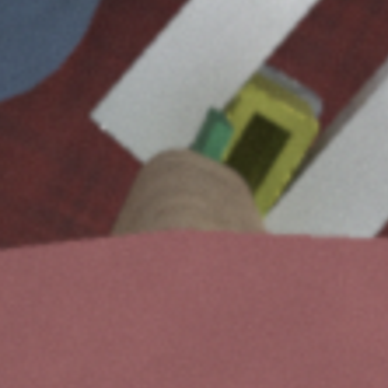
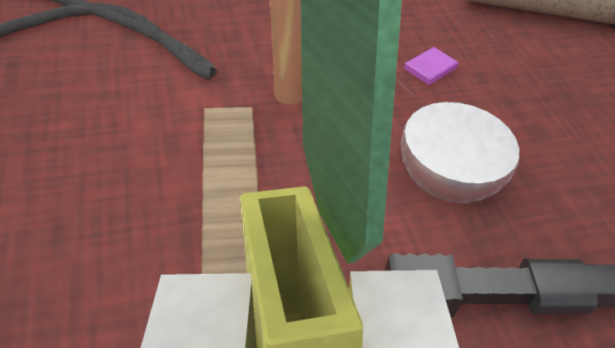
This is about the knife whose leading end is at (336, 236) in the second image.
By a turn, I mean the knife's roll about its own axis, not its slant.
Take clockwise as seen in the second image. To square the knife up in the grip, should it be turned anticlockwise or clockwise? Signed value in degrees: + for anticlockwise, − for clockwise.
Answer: 27
